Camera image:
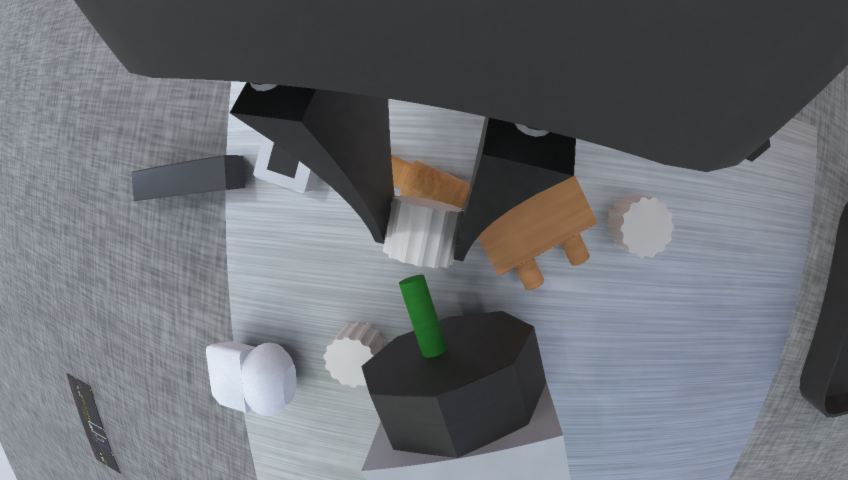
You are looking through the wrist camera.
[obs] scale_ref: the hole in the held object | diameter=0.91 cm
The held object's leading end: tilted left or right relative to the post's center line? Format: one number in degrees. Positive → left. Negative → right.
28
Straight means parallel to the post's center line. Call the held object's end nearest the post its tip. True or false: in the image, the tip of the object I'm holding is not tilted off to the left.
False
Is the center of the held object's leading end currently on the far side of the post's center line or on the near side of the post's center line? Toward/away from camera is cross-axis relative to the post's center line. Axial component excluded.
Far side
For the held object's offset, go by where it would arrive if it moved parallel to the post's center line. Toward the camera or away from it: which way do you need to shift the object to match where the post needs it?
Toward
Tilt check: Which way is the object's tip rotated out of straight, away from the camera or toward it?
The tip is rotated 8° away from the camera.
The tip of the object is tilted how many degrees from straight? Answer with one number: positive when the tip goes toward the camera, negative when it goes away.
-8°
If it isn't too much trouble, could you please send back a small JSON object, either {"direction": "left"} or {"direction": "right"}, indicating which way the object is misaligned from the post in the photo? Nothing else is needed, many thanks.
{"direction": "right"}
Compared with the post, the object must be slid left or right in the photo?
Left
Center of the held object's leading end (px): [417, 256]
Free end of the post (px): [411, 279]
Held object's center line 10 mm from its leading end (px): [423, 227]
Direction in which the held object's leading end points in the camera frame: [-0.19, 0.96, 0.21]
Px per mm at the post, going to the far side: 0.6
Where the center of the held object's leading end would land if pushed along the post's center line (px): [423, 272]
